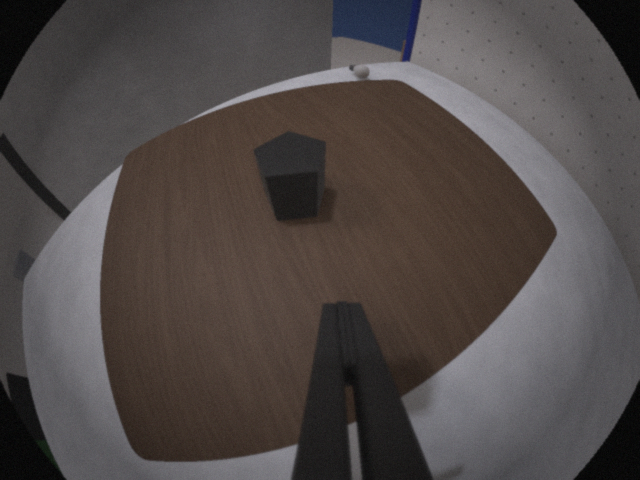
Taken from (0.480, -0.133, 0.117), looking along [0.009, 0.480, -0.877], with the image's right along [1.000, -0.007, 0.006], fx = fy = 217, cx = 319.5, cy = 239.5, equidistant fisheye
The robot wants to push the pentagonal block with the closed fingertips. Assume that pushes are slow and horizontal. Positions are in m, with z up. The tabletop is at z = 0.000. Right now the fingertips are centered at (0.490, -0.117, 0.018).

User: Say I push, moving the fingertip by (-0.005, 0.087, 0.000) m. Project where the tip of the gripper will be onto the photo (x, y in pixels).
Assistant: (325, 173)

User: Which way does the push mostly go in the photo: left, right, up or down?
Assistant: up

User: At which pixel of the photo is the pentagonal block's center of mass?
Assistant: (292, 177)

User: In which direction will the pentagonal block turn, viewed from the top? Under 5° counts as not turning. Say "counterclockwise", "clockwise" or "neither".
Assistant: counterclockwise
